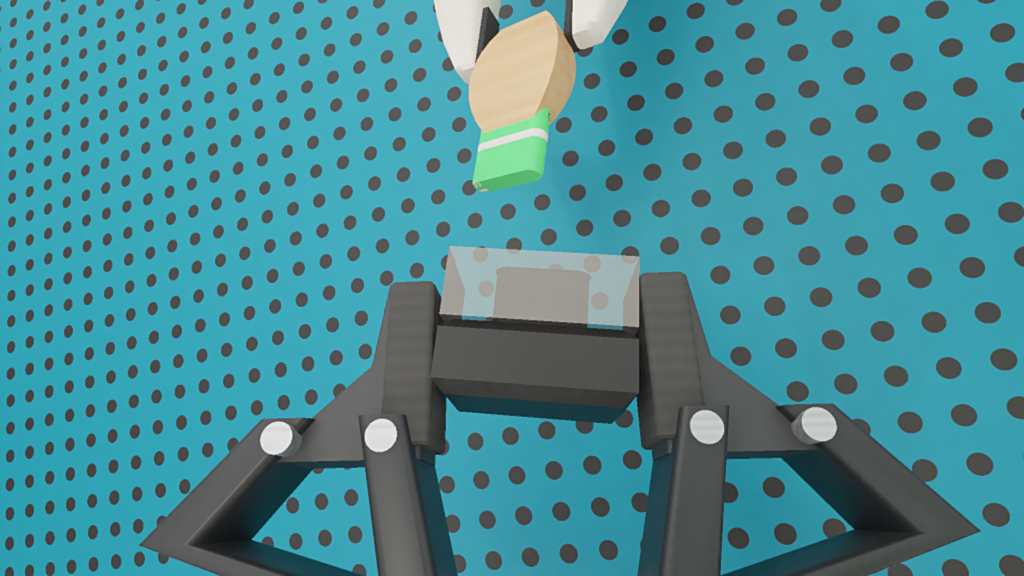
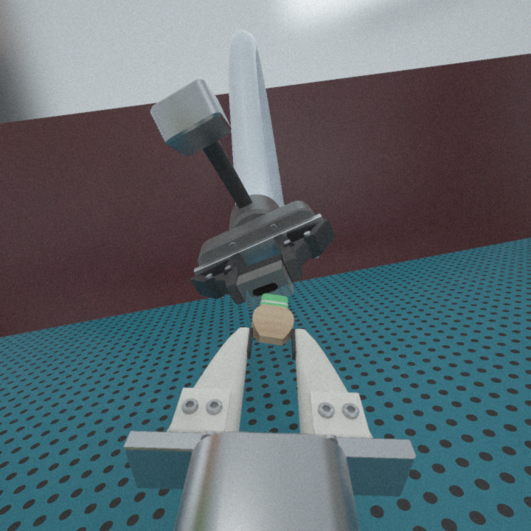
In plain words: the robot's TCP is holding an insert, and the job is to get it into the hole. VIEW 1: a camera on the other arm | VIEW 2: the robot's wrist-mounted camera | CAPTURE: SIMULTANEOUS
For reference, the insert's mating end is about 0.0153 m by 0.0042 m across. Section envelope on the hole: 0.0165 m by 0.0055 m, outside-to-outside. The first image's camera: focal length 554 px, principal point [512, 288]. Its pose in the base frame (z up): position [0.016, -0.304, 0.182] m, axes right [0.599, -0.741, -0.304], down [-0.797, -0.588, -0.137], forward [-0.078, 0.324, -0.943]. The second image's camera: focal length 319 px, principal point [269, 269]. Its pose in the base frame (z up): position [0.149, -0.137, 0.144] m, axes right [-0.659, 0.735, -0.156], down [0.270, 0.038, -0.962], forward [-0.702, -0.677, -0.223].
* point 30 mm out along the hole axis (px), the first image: [553, 137]

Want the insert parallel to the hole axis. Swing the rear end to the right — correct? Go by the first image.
no

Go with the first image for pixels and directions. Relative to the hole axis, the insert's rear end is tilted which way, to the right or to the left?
right
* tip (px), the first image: [506, 181]

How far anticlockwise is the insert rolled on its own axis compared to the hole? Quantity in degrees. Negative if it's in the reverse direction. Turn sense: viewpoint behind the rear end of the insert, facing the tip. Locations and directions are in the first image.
-30.1
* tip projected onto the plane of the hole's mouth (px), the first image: [497, 266]
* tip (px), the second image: [275, 297]
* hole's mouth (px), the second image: [265, 289]
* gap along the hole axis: 18 mm

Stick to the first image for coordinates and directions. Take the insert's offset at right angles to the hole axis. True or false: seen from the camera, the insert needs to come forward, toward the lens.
False

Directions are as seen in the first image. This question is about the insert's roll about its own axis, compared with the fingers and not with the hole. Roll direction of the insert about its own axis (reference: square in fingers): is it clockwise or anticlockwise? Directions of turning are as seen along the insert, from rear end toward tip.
clockwise
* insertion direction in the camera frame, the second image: [0.02, -0.47, 0.88]

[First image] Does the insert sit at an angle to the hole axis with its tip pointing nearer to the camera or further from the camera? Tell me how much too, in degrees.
1.9° further
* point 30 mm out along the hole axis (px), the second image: [263, 318]
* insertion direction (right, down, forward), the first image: [-0.09, 0.92, -0.37]
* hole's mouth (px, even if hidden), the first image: [543, 275]
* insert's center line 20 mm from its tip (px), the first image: [518, 94]
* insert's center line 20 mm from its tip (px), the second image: [273, 318]
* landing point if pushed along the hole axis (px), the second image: [275, 282]
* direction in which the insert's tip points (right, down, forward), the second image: [0.07, -0.45, 0.89]

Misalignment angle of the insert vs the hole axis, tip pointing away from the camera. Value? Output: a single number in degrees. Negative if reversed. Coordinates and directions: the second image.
0.8
